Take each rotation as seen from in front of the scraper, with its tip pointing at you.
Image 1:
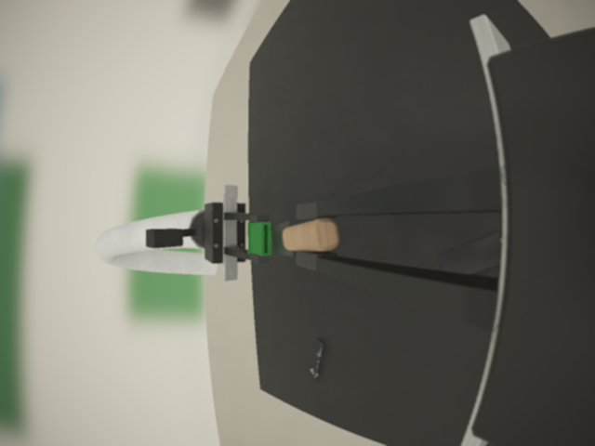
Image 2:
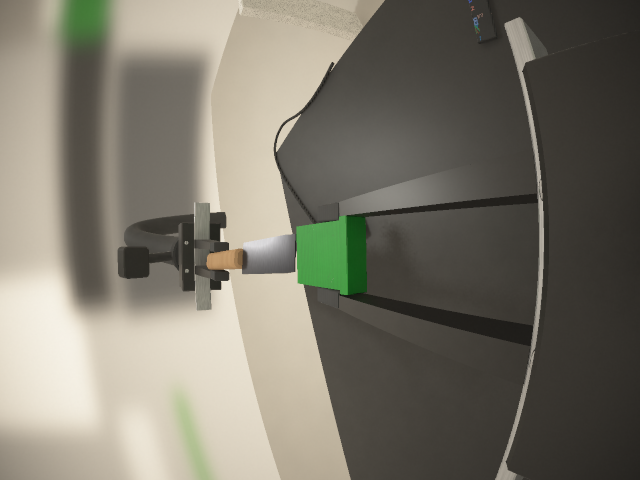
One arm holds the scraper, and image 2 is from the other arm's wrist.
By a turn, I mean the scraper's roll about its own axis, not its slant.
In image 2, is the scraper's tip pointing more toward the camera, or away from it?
Toward

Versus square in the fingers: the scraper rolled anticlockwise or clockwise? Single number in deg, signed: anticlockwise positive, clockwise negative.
-6.8
